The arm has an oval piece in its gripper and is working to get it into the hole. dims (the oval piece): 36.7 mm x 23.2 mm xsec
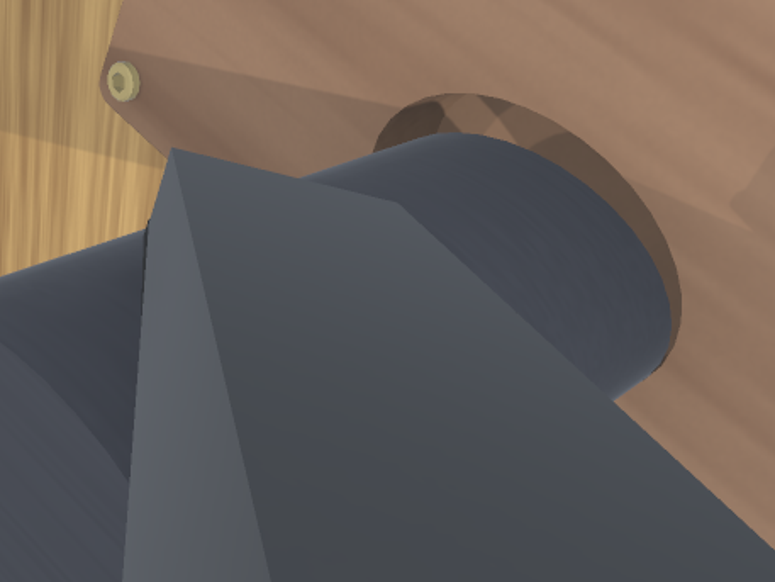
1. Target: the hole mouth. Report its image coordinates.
[510, 243]

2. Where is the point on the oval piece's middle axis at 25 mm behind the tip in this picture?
[365, 332]

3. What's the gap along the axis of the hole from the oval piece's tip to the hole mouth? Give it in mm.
3.0 mm

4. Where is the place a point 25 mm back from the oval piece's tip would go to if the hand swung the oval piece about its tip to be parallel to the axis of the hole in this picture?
[371, 323]

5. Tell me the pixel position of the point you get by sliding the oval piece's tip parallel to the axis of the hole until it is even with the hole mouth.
[524, 255]

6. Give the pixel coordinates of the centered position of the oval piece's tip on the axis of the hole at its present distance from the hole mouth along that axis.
[496, 249]

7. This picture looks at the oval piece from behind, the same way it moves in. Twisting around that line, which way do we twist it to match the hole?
Clockwise.

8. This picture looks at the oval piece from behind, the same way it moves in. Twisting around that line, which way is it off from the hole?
Counterclockwise.

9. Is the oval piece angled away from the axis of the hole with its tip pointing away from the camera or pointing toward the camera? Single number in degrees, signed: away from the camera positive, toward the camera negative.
-2.5

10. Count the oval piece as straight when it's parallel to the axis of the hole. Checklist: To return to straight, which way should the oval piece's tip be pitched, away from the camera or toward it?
The tip should be pitched 2.5° away from the camera.

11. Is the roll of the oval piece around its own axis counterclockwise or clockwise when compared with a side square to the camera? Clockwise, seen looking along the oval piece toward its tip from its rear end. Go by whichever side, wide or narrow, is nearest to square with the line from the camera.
Counterclockwise

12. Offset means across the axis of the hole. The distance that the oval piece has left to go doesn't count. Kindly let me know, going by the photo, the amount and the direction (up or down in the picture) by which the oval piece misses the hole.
Down, 1.8 mm

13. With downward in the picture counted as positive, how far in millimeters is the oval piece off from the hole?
+1.8 mm

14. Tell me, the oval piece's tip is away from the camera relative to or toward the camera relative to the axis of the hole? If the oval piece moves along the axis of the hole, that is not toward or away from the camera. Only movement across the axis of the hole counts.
Toward

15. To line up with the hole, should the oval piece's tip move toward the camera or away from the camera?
Away

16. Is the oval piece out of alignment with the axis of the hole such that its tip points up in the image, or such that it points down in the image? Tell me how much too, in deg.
1.3° up
